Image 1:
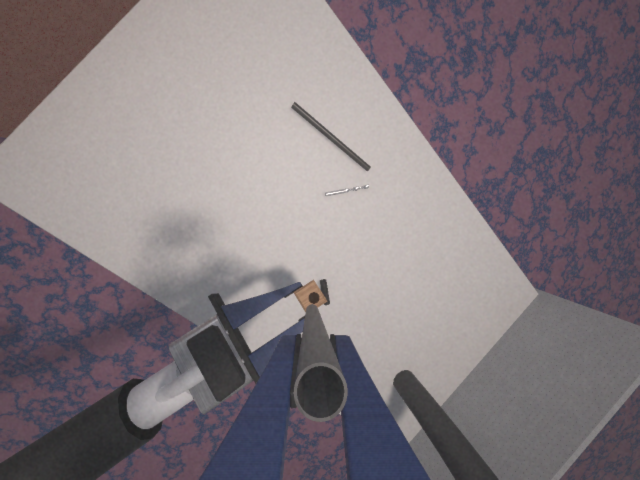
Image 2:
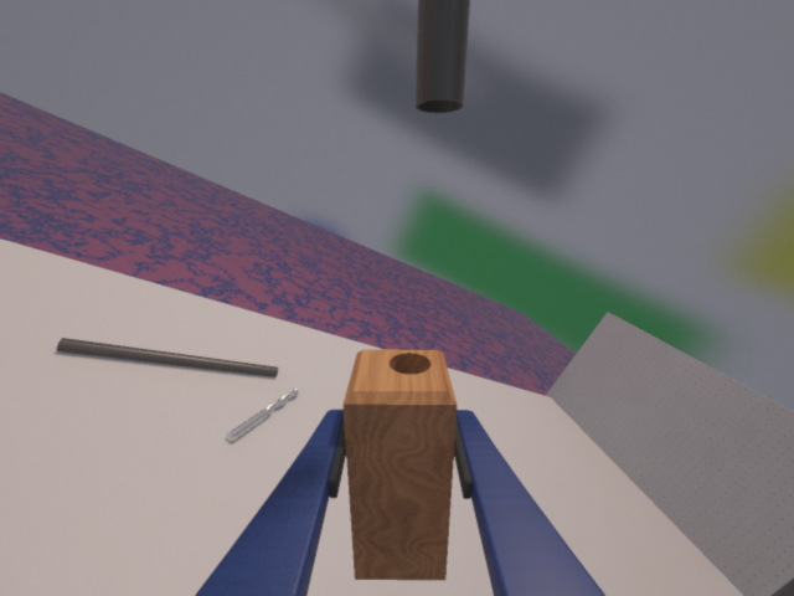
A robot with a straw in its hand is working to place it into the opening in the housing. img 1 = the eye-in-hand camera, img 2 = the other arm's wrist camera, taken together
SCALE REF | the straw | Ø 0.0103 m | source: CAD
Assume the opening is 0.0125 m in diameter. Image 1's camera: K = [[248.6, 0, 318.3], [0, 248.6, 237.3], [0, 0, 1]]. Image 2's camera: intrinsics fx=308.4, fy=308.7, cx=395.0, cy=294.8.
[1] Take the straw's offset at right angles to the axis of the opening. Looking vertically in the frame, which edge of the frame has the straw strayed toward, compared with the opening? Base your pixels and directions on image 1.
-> The bottom edge
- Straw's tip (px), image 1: [312, 310]
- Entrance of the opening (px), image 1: [313, 297]
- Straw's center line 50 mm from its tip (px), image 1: [312, 318]
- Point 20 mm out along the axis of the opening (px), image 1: [313, 298]
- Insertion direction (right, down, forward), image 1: [-0.01, 0.19, 0.98]
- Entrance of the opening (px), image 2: [409, 363]
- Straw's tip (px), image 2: [439, 106]
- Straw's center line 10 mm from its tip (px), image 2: [441, 51]
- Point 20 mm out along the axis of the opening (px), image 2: [410, 298]
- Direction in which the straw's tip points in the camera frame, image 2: [-0.01, 0.96, 0.28]
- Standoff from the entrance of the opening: 65.2 mm
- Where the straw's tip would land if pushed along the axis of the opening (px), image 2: [430, 371]
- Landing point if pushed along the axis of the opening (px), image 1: [313, 304]
